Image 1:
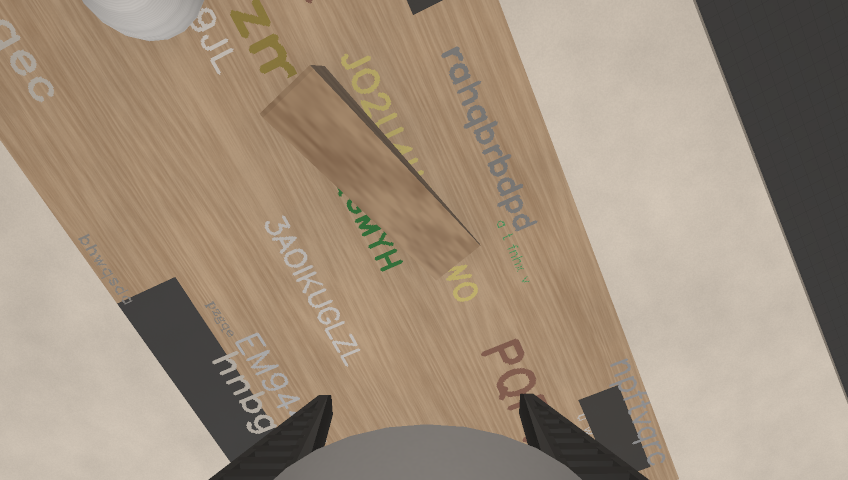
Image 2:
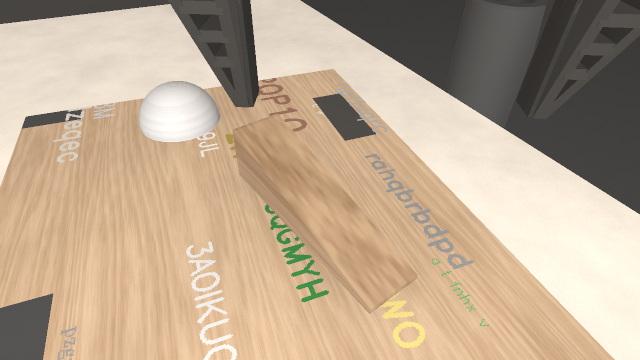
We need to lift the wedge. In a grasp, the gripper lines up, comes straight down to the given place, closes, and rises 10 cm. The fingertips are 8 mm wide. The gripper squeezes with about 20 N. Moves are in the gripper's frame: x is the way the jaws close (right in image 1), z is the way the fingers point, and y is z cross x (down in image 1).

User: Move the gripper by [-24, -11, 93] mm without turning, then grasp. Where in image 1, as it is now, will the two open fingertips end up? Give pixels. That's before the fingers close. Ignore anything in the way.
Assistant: [314, 266] and [437, 265]

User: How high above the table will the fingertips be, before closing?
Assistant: 3 mm

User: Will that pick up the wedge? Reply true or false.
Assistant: false

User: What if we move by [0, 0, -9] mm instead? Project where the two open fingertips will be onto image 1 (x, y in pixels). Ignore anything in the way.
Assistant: [327, 423] and [524, 422]

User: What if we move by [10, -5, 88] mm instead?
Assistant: [383, 281] and [507, 280]

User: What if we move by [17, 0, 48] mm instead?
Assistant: [393, 331] and [538, 330]

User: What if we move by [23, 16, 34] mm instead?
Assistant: [409, 384] and [561, 383]

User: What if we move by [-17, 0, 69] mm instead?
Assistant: [320, 309] and [453, 308]
